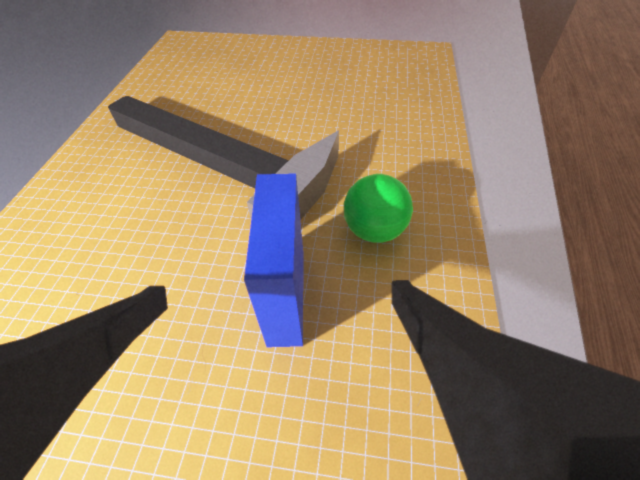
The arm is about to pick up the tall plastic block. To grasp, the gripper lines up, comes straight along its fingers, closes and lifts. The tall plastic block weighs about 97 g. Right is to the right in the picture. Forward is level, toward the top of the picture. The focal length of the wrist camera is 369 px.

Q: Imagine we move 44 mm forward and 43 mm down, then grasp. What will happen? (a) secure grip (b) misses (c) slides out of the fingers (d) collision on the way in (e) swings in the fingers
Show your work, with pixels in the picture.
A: Open fingertips: (214, 266) and (372, 263)
Their height above the table: 41 mm
Way in: clear.
The fingers overlap it by 43 mm from their tips.
Width at the pads: 24 mm
Once gripped, the pads press on it head-on.
Weight: about 97 g
Center of mass: (280, 263)
The pads can hold that.
Answer: a

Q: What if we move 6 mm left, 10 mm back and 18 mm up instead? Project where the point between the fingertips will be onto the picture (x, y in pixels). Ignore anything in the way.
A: (252, 292)

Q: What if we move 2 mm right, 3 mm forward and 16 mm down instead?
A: (287, 306)

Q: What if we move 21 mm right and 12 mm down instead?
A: (331, 308)

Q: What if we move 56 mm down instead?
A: (290, 350)

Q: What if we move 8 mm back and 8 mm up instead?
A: (275, 303)

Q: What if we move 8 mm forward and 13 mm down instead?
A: (283, 295)

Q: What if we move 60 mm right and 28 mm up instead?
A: (449, 250)

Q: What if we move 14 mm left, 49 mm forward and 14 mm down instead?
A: (261, 223)
